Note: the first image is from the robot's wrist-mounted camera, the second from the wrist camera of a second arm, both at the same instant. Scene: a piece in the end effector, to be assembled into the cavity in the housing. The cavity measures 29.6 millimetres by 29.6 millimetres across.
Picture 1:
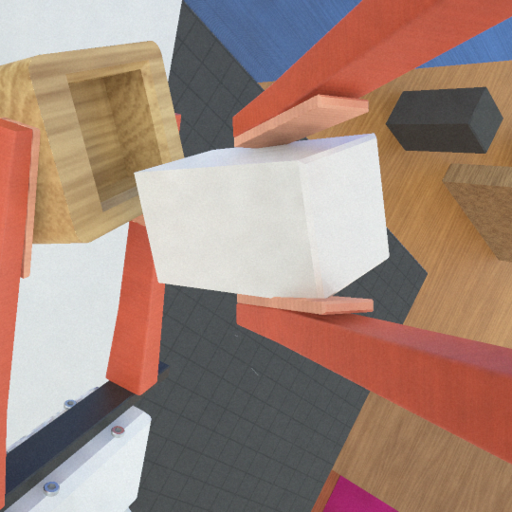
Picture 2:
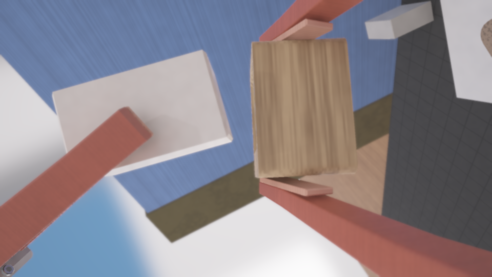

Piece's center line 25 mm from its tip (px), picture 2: (153,119)
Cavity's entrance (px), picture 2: (253,112)

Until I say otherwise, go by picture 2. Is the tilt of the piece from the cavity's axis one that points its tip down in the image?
No

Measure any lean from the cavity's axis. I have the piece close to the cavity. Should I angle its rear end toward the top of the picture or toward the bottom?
Top

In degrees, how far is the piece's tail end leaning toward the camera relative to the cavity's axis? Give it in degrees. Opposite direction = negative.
+2

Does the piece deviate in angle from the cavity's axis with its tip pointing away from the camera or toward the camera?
Away
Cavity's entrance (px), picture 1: (127,131)
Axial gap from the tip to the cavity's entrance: 0.0121 m
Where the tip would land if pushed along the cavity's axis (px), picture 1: (148,215)
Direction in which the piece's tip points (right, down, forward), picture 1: [-0.71, -0.06, 0.70]

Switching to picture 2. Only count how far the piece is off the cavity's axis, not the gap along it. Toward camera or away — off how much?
22.7 mm toward the camera.

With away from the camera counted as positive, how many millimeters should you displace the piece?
22.7 mm

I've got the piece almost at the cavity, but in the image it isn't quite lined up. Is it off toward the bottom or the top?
top

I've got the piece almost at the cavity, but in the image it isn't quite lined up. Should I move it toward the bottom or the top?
bottom
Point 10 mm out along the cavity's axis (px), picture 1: (157,127)
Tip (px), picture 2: (221,100)
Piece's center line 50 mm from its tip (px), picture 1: (351,214)
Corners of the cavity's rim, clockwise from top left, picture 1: (73,81), (146,67), (170,172), (105,202)
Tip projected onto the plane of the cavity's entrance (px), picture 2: (255,99)
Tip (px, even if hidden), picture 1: (184,213)

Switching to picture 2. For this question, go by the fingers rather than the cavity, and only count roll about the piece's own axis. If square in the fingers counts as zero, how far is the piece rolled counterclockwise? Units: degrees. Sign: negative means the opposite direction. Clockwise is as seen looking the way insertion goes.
+18

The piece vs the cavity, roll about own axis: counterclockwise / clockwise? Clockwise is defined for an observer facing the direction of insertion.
Clockwise

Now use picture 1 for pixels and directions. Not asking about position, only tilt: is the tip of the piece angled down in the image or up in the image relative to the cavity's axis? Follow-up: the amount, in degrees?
Up, 1°

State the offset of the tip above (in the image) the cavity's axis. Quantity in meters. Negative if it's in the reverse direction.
-0.0228
